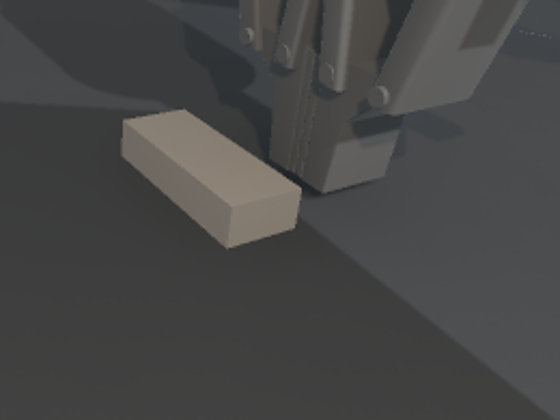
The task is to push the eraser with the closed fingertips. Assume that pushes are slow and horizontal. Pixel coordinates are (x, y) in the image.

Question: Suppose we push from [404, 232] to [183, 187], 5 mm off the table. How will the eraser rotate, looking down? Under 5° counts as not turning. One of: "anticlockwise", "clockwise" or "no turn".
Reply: clockwise
